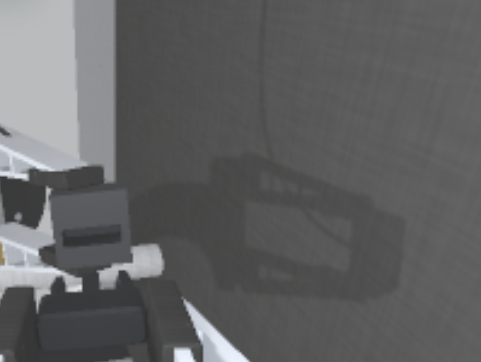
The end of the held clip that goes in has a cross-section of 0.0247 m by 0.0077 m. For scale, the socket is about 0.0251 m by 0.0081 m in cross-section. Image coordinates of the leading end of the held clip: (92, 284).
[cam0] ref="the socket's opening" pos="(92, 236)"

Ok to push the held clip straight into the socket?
Yes. It's lined up and straight, so slide it straight in.
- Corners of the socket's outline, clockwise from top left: (61, 229), (121, 223), (122, 242), (63, 248)
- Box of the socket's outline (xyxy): [61, 223, 122, 248]
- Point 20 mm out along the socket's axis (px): (92, 250)
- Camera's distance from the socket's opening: 21.1 cm
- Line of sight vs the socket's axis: 15.5°

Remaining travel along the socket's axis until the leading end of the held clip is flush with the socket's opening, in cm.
Unclear from this far: roughly 4.00 to 6.20 cm. A closer look would settle it.
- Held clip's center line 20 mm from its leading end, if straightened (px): (92, 310)
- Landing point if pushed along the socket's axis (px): (92, 236)
